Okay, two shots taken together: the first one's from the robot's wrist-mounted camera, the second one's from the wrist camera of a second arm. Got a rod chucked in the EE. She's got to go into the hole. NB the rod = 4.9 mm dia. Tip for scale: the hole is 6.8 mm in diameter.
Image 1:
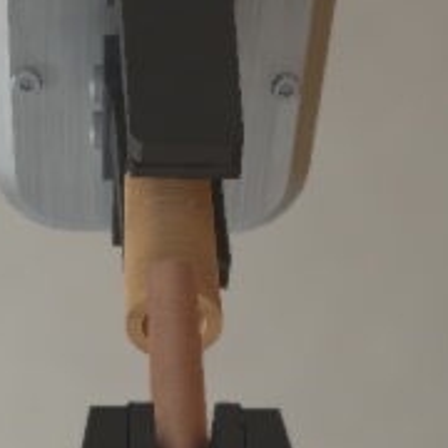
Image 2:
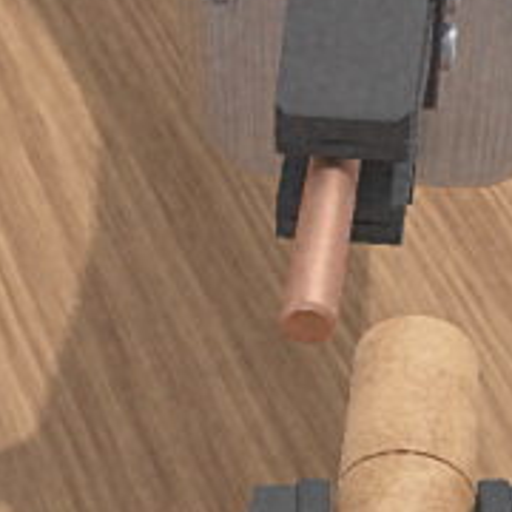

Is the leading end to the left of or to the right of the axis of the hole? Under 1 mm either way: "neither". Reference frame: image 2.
Left
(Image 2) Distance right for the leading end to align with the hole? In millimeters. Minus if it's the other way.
9.4
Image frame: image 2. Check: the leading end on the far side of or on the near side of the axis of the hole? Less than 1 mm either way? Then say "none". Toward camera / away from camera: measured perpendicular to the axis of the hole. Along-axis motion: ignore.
none
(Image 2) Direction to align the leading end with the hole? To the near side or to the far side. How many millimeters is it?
0.4 mm to the far side
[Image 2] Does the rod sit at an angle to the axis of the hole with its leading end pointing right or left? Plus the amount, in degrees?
0°
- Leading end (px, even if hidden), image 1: (171, 275)
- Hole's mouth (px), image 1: (174, 325)
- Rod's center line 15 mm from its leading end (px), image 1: (177, 390)
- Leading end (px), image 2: (306, 326)
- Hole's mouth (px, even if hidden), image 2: (416, 363)
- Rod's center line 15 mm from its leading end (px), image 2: (325, 218)
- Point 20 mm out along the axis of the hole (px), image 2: (428, 217)
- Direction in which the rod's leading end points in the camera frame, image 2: [-0.10, 0.73, -0.67]
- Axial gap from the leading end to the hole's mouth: 2.4 mm
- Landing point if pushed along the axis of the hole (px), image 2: (303, 345)
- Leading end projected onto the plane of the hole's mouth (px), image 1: (170, 258)
